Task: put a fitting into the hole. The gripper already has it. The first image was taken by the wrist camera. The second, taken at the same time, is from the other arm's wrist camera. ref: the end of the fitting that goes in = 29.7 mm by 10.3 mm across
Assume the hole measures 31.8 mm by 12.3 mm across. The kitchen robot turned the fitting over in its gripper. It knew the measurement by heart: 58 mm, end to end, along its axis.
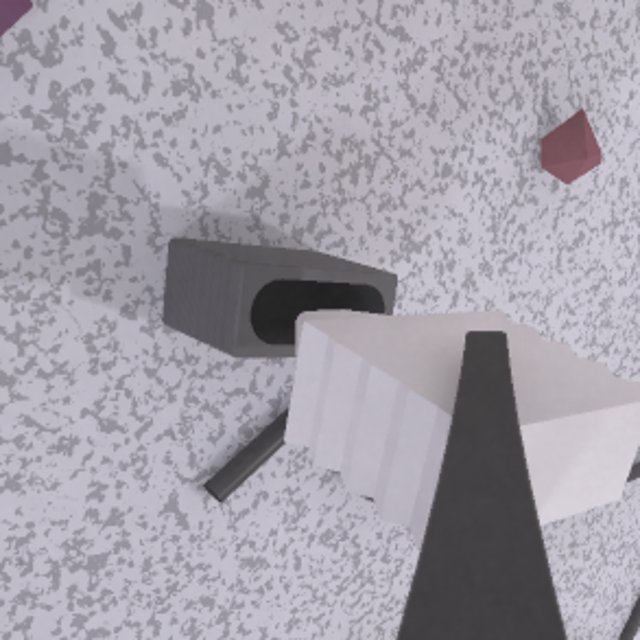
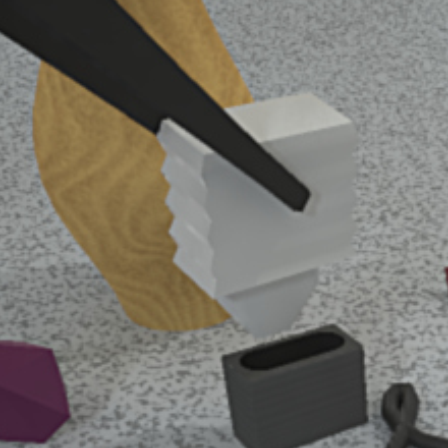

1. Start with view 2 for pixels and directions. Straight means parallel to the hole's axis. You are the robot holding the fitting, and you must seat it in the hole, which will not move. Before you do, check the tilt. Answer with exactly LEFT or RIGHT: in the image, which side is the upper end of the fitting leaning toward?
RIGHT
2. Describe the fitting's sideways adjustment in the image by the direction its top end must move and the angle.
Left, 4°
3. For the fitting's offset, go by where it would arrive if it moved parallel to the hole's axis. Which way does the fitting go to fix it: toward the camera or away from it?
Away from the camera, 2 mm.
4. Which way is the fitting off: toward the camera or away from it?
Toward the camera, 2 mm.
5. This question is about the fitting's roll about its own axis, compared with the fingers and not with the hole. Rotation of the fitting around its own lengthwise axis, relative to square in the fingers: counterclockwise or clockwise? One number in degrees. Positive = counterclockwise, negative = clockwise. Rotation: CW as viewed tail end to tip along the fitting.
-11
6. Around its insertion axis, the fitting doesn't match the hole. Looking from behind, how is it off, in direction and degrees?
Counter-clockwise by 4°
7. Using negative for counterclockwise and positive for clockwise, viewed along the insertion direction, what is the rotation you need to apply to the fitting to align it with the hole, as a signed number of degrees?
+4°
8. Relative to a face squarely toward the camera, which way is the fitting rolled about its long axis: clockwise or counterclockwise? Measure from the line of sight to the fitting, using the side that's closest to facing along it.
Counterclockwise
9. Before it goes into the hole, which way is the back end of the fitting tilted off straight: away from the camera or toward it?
The back end is tilted 8° toward the camera.
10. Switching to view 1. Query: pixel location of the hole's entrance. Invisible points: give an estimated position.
(322, 313)
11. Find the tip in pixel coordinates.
(323, 321)
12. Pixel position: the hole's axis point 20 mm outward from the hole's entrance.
(391, 338)
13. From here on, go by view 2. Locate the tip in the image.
(271, 330)
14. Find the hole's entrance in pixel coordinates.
(293, 350)
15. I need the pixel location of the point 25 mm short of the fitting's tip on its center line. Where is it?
(267, 248)
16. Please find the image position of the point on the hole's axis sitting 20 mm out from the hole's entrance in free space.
(285, 283)
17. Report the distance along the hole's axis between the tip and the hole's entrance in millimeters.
8 mm
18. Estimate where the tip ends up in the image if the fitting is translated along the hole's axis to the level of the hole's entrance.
(274, 355)
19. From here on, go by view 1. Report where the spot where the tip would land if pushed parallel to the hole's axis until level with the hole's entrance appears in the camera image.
(298, 311)
